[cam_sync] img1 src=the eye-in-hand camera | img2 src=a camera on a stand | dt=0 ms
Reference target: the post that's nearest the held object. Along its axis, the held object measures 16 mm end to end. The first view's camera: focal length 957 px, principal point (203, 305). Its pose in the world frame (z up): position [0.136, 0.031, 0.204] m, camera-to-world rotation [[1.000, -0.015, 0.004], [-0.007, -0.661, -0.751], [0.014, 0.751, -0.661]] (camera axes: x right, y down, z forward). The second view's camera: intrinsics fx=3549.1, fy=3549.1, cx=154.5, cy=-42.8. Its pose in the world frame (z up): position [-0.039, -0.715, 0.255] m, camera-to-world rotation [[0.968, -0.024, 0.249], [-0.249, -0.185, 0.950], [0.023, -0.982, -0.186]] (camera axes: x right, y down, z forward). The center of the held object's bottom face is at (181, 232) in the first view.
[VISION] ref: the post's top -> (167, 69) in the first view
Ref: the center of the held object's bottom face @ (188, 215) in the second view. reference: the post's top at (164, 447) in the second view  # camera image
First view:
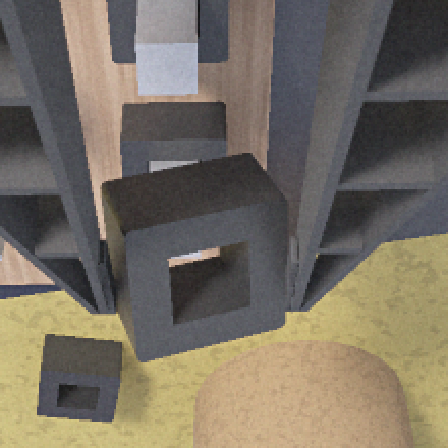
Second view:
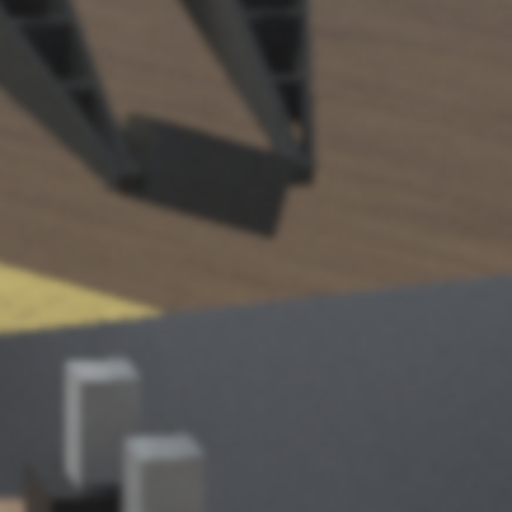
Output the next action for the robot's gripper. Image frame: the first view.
Swing the held object's tail end 18° left and 11° away from the camera, pivoting on its leading end. Shift the held object 3.0 mm left and 1.9 mm towards the camera. Then guide it straight on.
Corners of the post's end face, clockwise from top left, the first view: (135, 43), (197, 42), (197, 94), (138, 94)
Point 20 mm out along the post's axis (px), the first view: (166, 130)
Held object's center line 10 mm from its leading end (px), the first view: (199, 263)
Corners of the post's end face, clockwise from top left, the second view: (125, 438), (187, 434), (204, 455), (141, 459)
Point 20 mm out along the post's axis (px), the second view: (167, 346)
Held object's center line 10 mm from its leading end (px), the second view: (203, 164)
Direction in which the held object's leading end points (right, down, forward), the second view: [-0.28, 0.96, -0.06]
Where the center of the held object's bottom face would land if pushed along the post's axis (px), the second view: (182, 449)
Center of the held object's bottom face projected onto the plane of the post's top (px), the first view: (181, 77)
